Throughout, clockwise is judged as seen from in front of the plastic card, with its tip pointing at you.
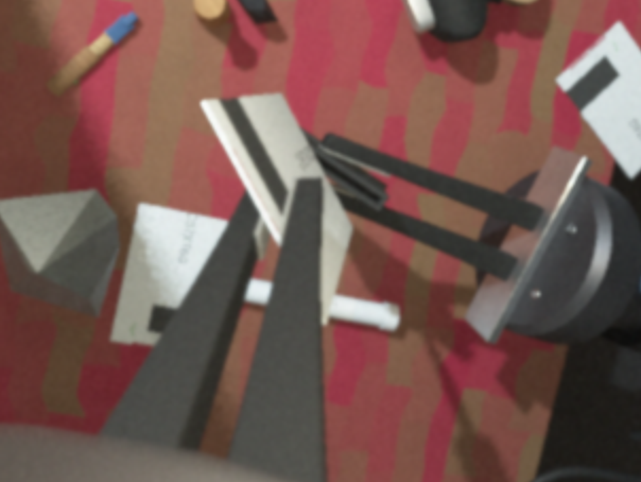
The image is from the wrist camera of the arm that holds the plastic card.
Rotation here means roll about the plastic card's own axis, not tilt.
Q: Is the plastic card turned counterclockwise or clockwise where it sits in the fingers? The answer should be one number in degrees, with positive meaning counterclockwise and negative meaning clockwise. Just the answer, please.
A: -24
